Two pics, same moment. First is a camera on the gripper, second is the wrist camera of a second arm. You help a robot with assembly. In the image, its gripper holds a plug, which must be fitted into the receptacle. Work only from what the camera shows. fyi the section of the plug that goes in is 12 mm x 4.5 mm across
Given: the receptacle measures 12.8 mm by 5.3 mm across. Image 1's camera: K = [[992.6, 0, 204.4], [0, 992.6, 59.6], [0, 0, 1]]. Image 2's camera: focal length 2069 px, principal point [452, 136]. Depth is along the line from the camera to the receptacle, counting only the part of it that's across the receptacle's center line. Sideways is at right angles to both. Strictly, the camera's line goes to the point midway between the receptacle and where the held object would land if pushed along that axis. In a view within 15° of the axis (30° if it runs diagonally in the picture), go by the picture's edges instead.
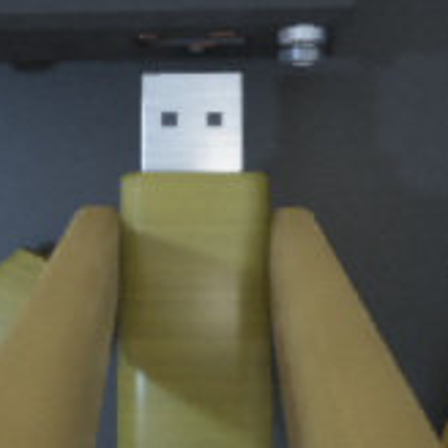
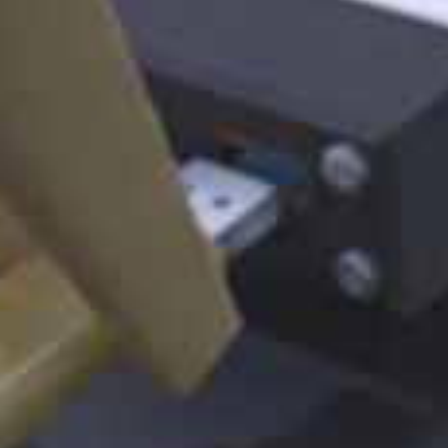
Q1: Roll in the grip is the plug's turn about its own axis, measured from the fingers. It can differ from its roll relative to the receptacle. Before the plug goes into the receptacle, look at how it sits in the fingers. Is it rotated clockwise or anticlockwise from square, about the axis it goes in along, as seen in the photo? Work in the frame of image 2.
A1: It's rotated anticlockwise from square.
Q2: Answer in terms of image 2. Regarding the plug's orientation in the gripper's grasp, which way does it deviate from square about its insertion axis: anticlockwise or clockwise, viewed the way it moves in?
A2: Anticlockwise
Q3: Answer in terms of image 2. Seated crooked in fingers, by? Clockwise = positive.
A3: -5°
